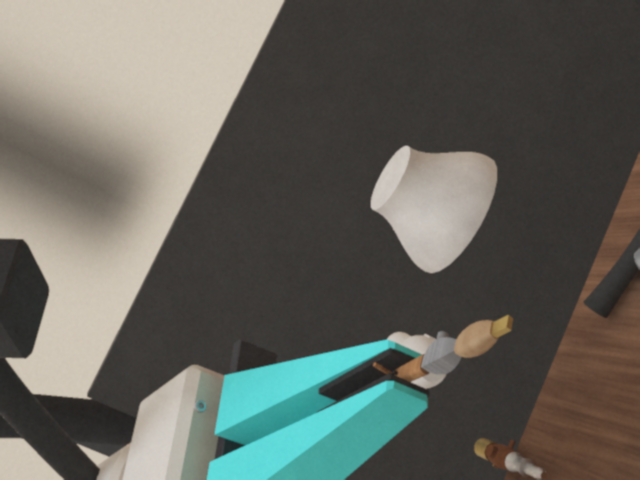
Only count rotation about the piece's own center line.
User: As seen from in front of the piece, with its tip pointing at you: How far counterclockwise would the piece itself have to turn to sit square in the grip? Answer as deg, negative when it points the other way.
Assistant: 11.3
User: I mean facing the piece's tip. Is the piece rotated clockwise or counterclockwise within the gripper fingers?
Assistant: clockwise
